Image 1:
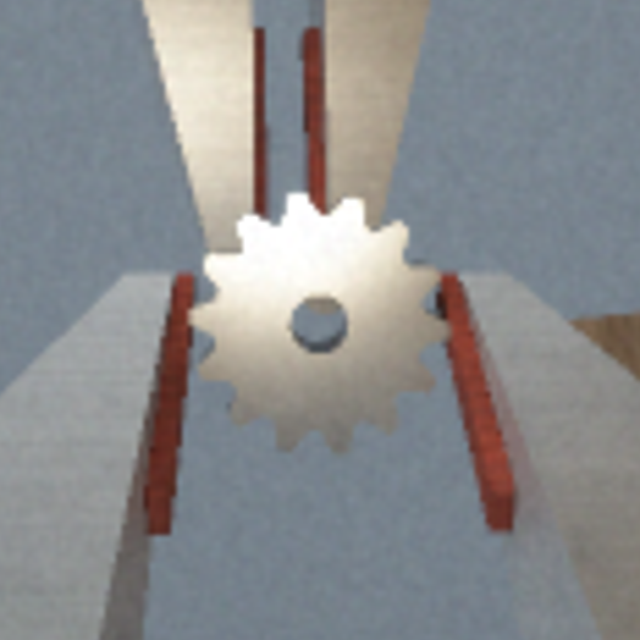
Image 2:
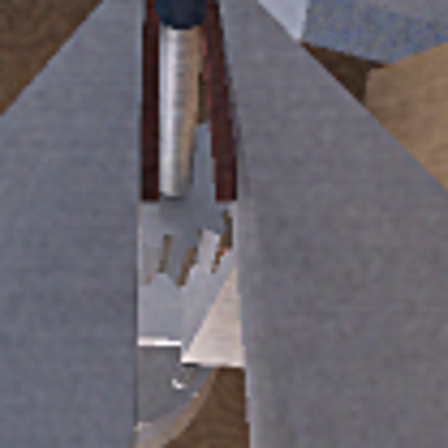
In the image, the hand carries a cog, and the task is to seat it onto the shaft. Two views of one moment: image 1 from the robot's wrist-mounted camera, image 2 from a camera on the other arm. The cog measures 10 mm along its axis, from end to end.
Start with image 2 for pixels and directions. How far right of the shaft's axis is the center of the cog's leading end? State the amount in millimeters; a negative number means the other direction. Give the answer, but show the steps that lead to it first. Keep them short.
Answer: Leading end at (165, 174), shaft at (174, 179)
Gap along the axis ≈ 2.1 mm
Pushed straight on, it lands at (165, 165)
Its miss has a component of 9.3 px left
Scale that way ≈ 6.26 px/mm
Offset = 9.3 / 6.26 = 1.5 mm
Final answer: -1.5
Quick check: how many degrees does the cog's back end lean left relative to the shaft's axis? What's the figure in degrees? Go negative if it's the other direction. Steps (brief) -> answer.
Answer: Leading end at (165, 174)
10 mm back along its center line: (157, 212)
If it were straight, that would be at (164, 213)
The difference has a component of 6.4 px left
At about 5.98 px/mm, that's 6.4 / 5.98 = 1.1 mm
Its back end leans asin(1.1 / 10) = 6° that way, so its leading end points right
Final answer: +6
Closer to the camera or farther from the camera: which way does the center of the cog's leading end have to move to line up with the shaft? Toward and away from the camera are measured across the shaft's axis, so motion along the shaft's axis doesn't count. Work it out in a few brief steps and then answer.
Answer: Leading end at (165, 174), shaft at (174, 179)
Gap along the axis ≈ 2.1 mm
Pushed straight on, it lands at (165, 165)
Its miss has a component of 14.0 px farther from the camera
Scale that way ≈ 5.17 px/mm
Offset = 14.0 / 5.17 = 2.7 mm
Final answer: closer
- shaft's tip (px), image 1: (325, 287)
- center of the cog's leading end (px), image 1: (316, 313)
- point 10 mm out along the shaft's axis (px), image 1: (339, 294)
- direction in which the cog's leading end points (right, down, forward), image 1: [-0.01, 0.09, 1.00]
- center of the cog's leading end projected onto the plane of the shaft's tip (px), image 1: (313, 312)
